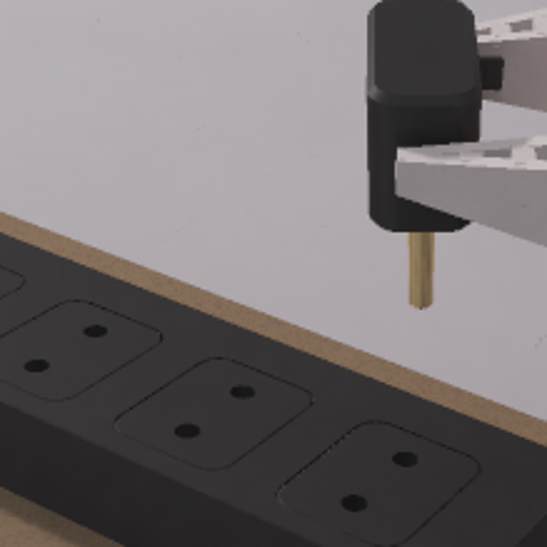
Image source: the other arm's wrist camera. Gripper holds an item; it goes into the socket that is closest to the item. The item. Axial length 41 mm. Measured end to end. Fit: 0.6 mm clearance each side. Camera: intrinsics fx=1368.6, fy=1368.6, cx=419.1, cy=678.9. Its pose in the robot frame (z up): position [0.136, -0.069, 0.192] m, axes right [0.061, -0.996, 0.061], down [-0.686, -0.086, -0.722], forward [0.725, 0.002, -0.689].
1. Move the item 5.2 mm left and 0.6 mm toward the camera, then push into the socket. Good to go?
Not yet. Tilt the item's back end 3° right and 4° away from the camera, pivoting on its leading end. Turn it 33° clockwise, as seen from its back end. Then make that move, and guide it straight in.
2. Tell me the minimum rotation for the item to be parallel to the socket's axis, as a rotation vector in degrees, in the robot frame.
[3, 5, 0]
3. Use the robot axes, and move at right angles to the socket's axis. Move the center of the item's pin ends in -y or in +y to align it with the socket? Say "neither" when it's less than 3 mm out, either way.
+y
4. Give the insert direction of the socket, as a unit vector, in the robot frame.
[0.00, 0.00, -1.00]
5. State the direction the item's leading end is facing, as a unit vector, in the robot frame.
[0.08, -0.05, -1.00]
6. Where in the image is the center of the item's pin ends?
[419, 274]
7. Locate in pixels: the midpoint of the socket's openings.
[380, 480]
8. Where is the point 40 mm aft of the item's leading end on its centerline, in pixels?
[422, 50]
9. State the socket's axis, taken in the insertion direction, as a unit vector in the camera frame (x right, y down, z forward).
[-0.06, 0.72, 0.69]
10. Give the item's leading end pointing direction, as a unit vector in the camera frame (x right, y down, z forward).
[-0.01, 0.67, 0.74]
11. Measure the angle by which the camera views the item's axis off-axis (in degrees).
58°
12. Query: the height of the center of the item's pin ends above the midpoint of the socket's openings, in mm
45.3 mm
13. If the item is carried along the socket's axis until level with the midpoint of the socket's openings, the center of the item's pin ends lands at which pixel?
[406, 480]
